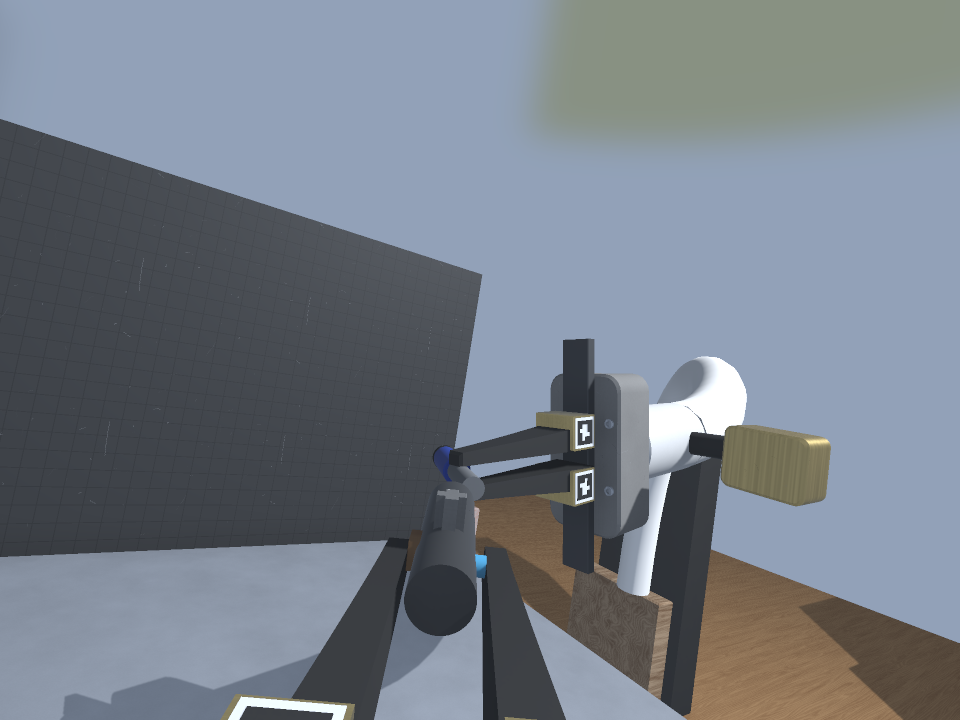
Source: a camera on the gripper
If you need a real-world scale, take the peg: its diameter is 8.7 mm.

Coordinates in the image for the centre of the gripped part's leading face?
(451, 503)
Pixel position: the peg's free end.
(473, 488)
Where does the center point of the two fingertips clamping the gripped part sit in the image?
(446, 555)
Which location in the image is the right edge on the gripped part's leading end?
(474, 504)
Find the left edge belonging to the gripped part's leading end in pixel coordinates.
(428, 503)
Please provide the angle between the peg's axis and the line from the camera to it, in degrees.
15
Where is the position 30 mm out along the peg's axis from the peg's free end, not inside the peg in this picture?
(490, 507)
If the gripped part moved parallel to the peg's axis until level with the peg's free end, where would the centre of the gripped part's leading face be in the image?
(450, 502)
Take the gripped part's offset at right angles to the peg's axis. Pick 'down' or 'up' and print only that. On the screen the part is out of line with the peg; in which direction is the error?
down
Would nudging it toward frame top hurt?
No
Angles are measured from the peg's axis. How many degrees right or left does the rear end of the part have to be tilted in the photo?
9° right.
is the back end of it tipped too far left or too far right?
left
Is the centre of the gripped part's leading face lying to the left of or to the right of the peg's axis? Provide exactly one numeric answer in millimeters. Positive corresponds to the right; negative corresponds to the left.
-8.1
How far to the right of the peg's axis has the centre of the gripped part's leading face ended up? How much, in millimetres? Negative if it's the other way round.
-8.1
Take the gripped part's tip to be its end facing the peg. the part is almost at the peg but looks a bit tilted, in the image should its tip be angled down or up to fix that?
its tip should be angled down.
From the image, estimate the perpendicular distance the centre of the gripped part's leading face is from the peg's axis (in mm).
9.3
